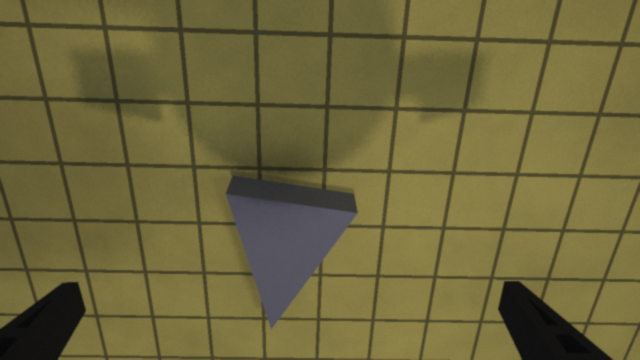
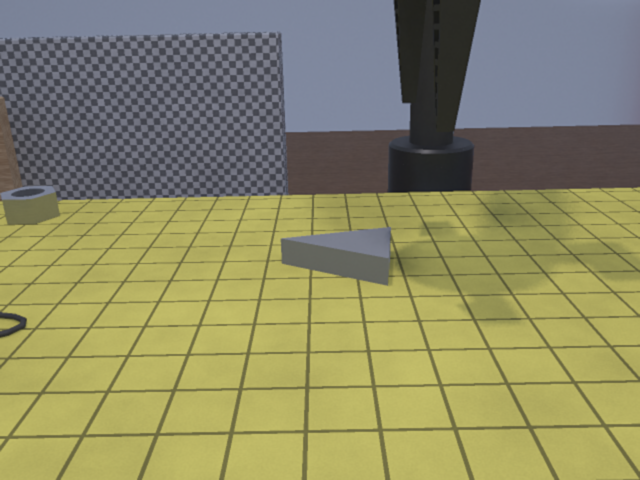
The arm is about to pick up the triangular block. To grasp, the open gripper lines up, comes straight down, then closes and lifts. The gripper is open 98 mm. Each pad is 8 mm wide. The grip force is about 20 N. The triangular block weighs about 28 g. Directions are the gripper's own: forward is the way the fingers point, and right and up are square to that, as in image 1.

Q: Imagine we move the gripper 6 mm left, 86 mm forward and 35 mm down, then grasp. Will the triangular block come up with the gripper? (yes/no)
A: yes

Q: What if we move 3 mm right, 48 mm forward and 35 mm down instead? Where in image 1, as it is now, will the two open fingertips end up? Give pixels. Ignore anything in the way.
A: [173, 284] and [442, 284]

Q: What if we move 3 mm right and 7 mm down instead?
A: [102, 318] and [509, 317]

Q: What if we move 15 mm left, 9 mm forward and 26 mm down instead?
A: [64, 350] and [420, 348]

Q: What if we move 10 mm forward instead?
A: [101, 269] and [485, 268]

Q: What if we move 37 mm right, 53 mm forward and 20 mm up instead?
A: [262, 137] and [564, 138]
